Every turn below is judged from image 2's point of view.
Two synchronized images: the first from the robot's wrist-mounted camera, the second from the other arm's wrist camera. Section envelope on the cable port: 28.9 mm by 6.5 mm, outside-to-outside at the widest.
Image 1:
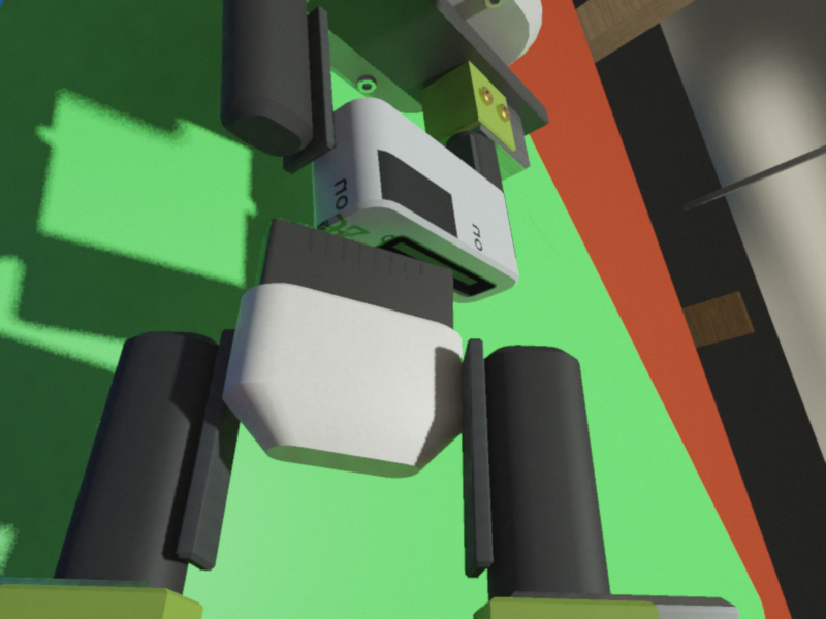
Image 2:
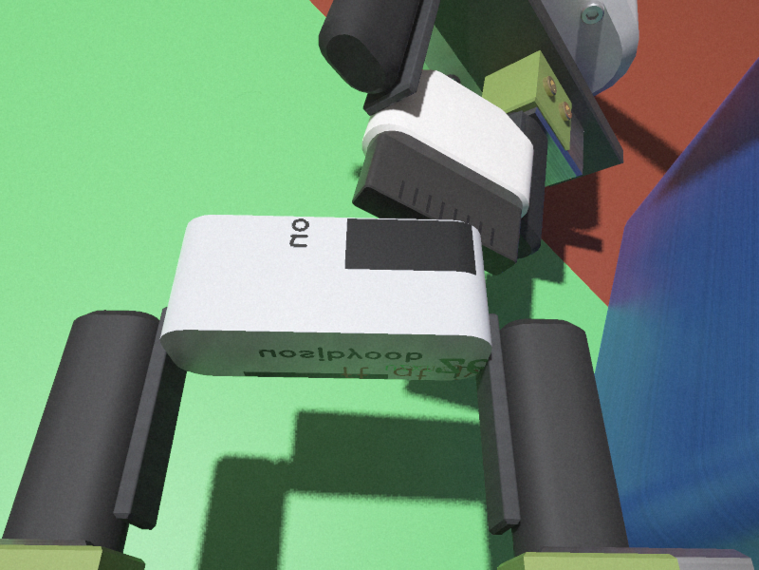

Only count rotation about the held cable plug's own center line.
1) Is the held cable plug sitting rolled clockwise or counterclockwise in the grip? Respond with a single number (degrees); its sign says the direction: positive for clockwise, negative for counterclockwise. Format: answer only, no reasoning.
-23
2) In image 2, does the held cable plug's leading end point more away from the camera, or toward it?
Toward
